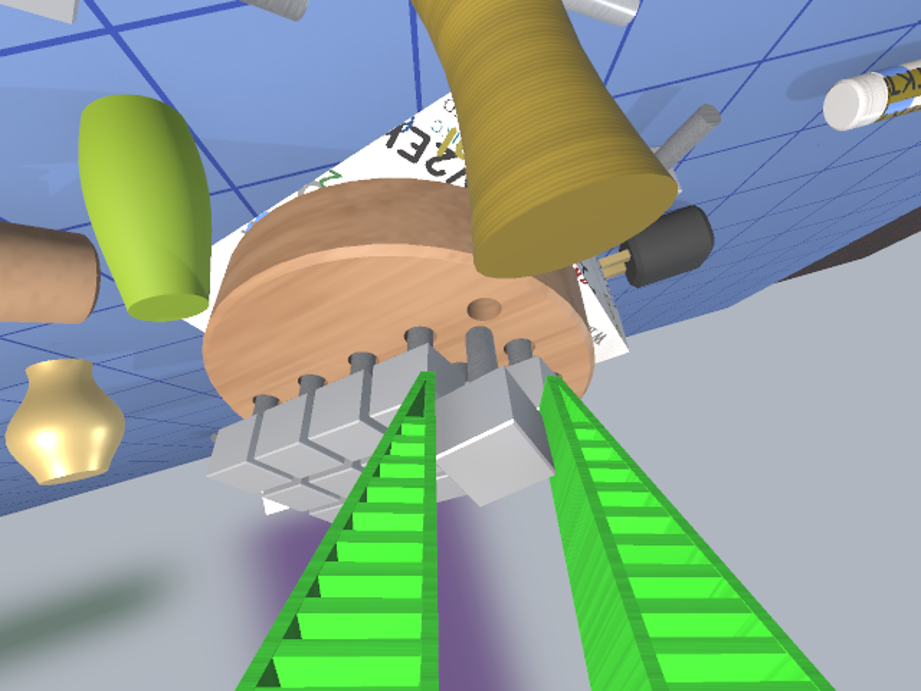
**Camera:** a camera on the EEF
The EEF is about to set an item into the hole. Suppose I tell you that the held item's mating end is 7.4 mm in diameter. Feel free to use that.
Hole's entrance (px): (484, 309)
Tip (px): (479, 337)
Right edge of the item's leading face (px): (493, 336)
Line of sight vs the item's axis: 35°
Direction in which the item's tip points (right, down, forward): [-0.04, -0.59, 0.81]
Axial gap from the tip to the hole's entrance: 10.1 mm
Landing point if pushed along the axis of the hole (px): (477, 308)
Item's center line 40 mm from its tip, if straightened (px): (489, 484)
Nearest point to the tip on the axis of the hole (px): (486, 338)
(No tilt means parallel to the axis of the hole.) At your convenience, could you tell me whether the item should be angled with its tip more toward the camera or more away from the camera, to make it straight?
Toward
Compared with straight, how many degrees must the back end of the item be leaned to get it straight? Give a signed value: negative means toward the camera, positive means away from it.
+17°
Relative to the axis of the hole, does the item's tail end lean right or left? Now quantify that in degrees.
Right, 2°
